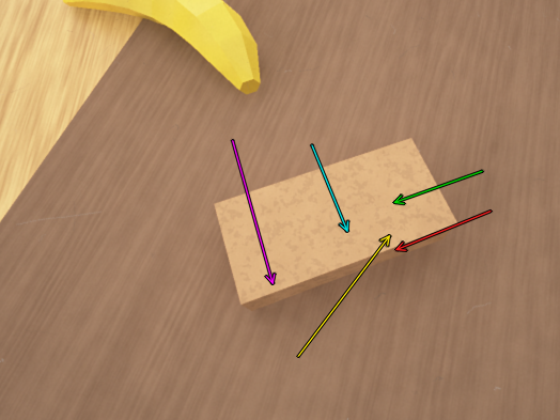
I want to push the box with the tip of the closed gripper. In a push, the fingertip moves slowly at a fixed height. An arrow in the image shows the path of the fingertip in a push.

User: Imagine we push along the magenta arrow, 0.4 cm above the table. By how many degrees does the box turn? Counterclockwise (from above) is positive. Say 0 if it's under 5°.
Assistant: 43
